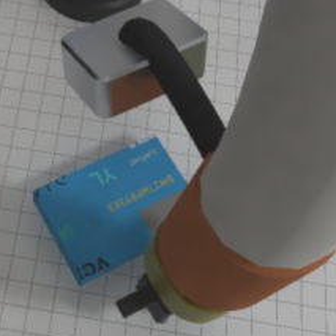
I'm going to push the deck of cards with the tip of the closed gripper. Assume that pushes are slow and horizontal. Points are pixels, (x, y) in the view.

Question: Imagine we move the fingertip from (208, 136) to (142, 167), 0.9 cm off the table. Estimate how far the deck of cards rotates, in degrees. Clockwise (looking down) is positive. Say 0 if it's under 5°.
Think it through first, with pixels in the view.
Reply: In the view, it goes mostly left.
The center of mass is at (118, 207).
The push's line passes above the center of mass.
Pushing left, above the center of mass, turns it counterclockwise.
Answer: -6
